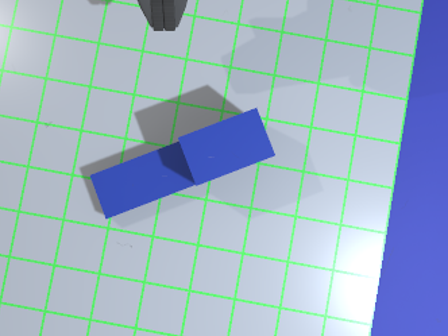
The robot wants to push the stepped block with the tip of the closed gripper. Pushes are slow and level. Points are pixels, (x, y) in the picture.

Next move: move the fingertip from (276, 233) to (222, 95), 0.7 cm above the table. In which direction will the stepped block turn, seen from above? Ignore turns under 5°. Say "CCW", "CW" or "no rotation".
CCW
